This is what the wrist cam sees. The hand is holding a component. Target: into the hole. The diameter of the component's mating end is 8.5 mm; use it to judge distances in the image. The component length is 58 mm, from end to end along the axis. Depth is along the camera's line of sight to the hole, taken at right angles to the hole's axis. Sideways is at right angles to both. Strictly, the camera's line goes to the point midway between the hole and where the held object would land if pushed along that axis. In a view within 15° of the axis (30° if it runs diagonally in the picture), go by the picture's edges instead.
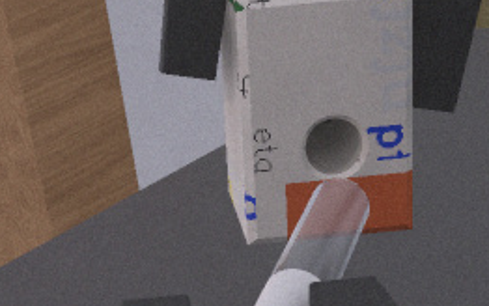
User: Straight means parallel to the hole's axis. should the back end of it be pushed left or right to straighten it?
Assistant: right
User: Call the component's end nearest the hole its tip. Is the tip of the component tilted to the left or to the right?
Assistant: The tip is tilted to the right.
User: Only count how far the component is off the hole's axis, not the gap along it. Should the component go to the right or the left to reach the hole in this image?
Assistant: The right
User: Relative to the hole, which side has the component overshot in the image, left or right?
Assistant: Left
